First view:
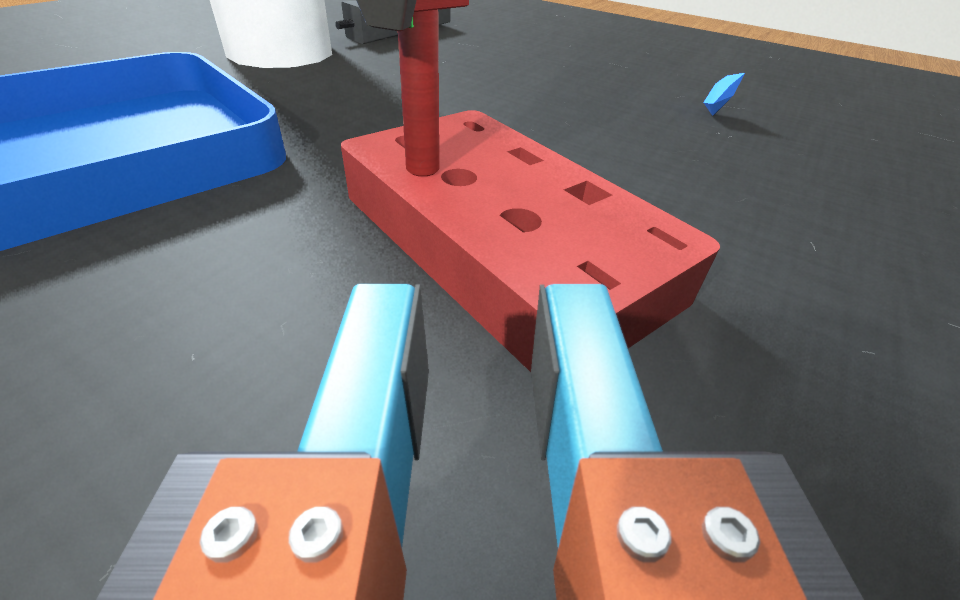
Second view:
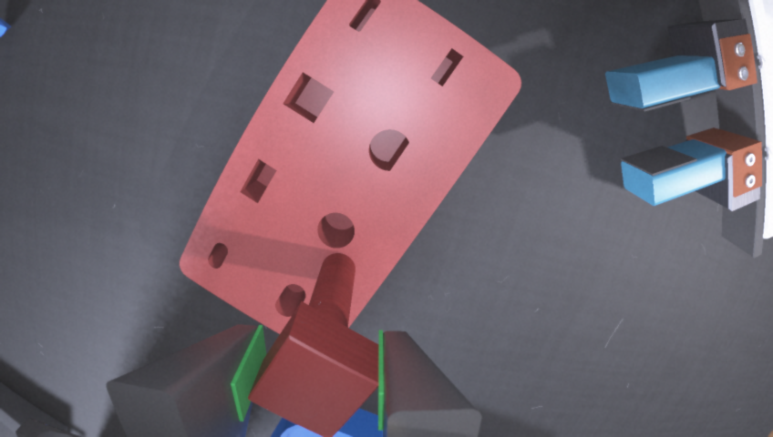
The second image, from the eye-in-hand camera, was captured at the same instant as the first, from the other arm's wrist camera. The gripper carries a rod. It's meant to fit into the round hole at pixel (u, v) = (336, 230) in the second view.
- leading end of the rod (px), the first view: (422, 169)
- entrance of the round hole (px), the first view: (459, 177)
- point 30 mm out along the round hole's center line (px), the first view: (460, 97)
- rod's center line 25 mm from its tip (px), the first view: (420, 105)
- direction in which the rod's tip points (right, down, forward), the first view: [-0.05, 0.74, 0.68]
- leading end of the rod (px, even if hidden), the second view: (338, 267)
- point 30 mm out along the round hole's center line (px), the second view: (326, 261)
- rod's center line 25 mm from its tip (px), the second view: (331, 298)
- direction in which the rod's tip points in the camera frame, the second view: [-0.02, -0.29, 0.96]
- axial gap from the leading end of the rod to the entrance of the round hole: 0.01 cm
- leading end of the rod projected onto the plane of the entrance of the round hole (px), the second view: (338, 267)
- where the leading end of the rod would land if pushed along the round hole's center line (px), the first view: (422, 170)
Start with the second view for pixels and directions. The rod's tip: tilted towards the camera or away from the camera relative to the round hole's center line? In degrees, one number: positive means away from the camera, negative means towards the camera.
0.0
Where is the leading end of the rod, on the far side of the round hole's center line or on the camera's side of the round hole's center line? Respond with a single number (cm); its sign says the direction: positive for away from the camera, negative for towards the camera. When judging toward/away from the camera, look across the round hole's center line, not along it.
1.43
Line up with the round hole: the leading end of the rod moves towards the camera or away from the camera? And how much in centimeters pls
towards, 1.43 cm
